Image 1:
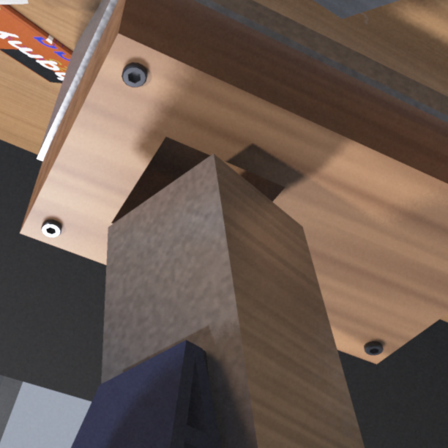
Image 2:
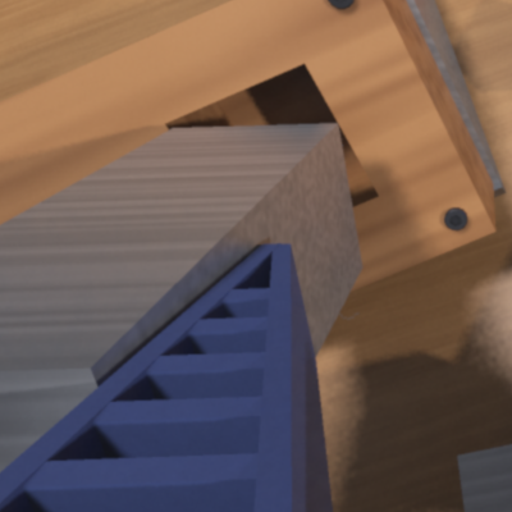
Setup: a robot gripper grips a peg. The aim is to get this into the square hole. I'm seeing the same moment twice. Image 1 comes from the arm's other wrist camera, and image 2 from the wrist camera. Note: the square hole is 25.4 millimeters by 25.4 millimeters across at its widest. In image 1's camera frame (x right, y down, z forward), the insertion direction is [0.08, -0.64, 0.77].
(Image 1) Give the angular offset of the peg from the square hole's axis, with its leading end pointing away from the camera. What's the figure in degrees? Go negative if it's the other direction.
-3

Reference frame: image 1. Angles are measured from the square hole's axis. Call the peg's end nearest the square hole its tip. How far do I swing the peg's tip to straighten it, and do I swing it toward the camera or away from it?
3°, away from the camera

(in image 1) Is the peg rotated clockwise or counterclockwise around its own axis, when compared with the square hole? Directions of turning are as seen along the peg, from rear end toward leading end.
Clockwise

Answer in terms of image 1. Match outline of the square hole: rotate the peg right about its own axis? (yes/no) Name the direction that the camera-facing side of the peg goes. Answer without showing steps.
No

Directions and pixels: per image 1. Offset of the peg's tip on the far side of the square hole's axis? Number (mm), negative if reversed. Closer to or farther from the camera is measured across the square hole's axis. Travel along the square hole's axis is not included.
-3

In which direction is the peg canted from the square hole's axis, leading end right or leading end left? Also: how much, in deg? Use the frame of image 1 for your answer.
Left, 5 degrees

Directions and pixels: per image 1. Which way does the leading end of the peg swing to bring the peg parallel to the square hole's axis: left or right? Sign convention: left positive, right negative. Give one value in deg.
-5
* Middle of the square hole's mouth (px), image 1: (194, 205)
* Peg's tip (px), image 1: (205, 226)
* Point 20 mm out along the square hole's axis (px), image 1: (193, 285)
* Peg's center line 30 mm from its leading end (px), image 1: (223, 381)
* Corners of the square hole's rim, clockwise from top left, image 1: (166, 136), (285, 187), (218, 264), (111, 223)
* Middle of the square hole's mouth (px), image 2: (276, 161)
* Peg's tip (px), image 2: (272, 201)
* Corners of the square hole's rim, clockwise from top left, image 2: (164, 123), (304, 63), (379, 196), (250, 250)
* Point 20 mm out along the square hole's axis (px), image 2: (236, 204)
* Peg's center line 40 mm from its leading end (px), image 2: (128, 351)
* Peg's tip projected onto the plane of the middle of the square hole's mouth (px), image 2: (288, 182)
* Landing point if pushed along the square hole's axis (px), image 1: (205, 192)
